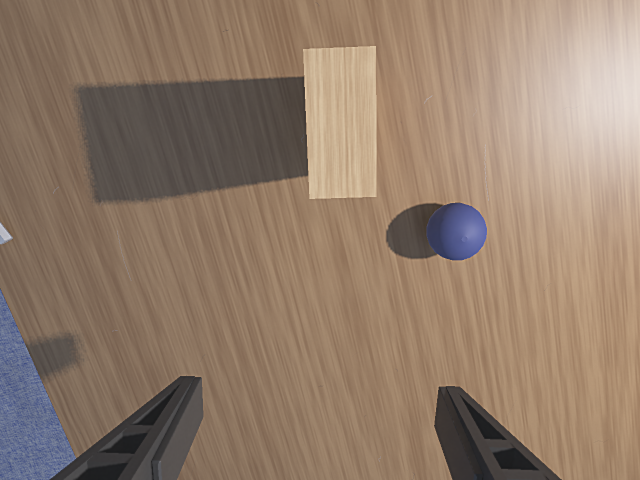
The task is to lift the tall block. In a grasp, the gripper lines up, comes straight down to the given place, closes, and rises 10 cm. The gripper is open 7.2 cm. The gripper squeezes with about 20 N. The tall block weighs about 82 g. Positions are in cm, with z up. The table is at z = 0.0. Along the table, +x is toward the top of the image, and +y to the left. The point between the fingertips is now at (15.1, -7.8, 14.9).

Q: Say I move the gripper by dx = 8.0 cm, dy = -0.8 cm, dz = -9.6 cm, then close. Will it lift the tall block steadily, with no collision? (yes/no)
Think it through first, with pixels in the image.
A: Open fingertips: (264, 126) and (418, 131)
Their height above the table: 5.4 cm
Way in: clear.
The fingers overlap it by 4.9 cm from their tips.
Width at the pads: 2.5 cm
Once gripped, the pads press on it head-on.
Weight: about 82 g
Center of mass: (338, 124), 0.2 cm horizontally from the middle of where it's gripped
The pads can hold that.
Answer: yes

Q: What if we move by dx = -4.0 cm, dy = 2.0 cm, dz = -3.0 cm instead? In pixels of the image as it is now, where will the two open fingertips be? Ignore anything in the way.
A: (179, 438) and (361, 446)

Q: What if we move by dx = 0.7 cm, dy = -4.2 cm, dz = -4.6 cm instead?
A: (335, 314) and (514, 321)

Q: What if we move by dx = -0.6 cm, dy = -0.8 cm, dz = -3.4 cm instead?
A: (249, 359) and (436, 366)

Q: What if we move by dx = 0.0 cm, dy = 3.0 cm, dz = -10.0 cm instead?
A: (198, 282) and (335, 287)

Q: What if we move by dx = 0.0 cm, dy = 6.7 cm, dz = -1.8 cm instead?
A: (26, 364) and (231, 372)

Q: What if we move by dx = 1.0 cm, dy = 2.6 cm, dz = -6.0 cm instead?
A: (179, 294) and (344, 300)

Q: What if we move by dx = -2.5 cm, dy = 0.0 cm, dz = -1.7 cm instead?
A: (220, 429) and (420, 437)

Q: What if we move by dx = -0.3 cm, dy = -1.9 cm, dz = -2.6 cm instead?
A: (274, 361) and (471, 369)
